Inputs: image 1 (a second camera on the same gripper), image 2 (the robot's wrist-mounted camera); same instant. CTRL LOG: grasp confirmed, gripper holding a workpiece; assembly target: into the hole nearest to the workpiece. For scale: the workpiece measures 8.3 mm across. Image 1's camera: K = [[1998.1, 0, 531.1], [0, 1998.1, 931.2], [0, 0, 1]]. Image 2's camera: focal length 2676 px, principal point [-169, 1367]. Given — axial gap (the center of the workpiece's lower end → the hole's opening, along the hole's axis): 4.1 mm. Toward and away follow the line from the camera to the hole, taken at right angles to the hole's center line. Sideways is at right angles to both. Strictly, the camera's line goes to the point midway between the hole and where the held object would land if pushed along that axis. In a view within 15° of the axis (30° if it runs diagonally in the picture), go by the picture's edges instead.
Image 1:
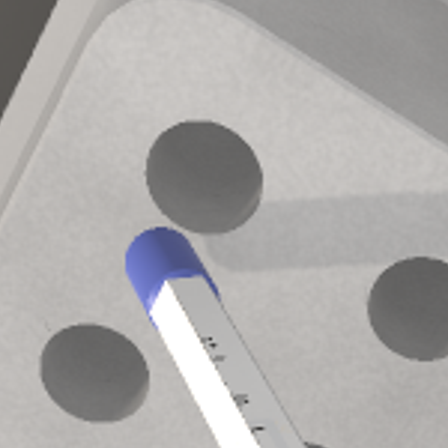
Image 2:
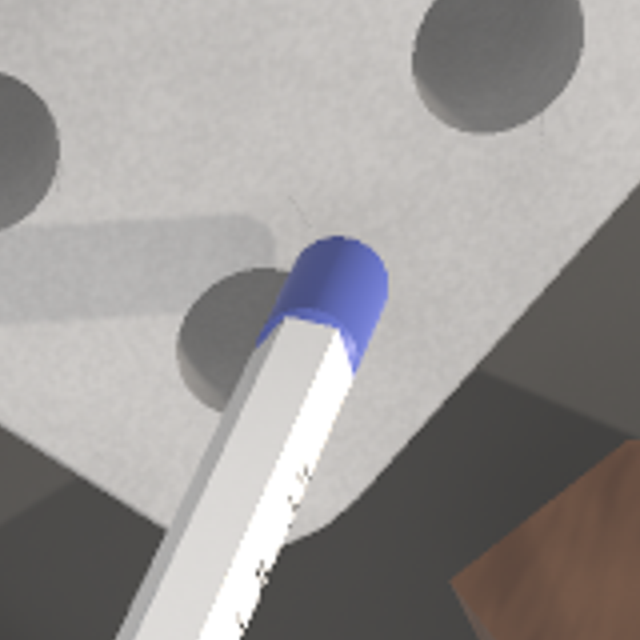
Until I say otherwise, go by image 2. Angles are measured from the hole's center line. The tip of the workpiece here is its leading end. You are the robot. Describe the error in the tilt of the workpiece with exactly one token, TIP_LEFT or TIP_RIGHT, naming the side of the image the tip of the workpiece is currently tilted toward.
TIP_RIGHT

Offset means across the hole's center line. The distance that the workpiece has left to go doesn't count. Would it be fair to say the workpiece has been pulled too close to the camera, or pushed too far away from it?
pulled
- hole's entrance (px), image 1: [204, 178]
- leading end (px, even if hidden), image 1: [158, 258]
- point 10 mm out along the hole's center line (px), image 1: [195, 216]
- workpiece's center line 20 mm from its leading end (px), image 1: [198, 330]
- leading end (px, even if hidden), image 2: [341, 279]
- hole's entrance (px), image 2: [254, 343]
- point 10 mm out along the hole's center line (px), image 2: [268, 403]
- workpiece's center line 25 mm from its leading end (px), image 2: [271, 433]
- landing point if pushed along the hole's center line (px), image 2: [335, 256]
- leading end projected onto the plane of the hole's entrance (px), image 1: [162, 243]

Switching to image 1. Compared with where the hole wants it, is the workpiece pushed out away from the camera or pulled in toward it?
Pushed out

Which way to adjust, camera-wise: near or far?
Near.
